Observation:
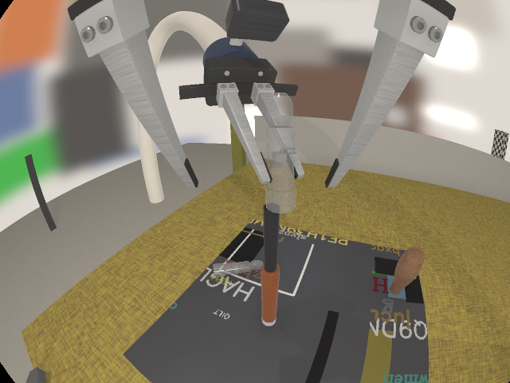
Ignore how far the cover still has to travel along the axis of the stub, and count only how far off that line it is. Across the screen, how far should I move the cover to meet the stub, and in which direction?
6.7 mm to the left
